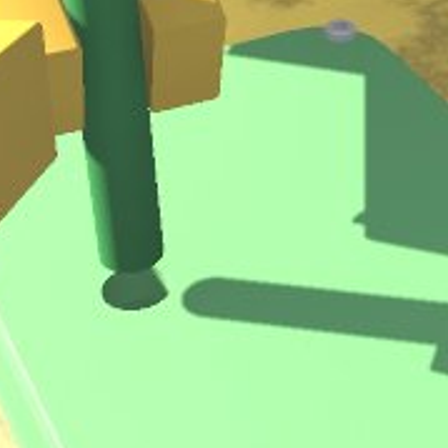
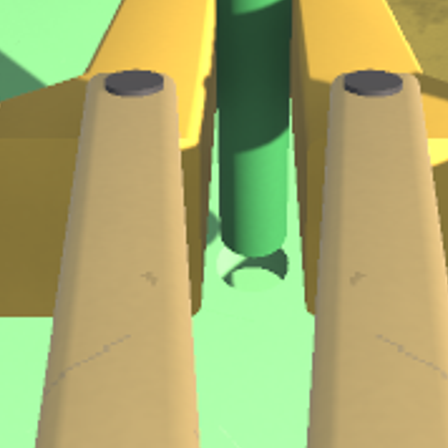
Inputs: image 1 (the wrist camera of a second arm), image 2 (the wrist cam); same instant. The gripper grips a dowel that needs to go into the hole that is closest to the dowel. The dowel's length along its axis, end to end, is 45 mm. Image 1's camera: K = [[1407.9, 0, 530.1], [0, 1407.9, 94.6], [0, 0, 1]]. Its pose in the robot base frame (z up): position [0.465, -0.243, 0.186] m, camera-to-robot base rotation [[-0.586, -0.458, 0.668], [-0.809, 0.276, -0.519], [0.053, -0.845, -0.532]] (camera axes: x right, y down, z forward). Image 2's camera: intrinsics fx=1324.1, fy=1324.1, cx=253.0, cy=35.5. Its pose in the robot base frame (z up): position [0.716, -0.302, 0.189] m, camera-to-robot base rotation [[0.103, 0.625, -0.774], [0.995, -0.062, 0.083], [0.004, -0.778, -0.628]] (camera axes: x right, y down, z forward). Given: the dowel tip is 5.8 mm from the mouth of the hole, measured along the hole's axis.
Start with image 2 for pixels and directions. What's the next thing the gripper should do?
It's lined up and straight, so slide it straight in.
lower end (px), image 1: (131,253)
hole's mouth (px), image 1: (136,287)
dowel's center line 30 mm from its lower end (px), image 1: (107,51)
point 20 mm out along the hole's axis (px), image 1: (121,162)
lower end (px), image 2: (253,232)
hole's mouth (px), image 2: (252,264)
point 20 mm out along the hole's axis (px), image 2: (253,146)
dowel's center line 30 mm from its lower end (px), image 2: (253,39)
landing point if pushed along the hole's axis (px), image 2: (253,264)
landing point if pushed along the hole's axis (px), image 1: (135,288)
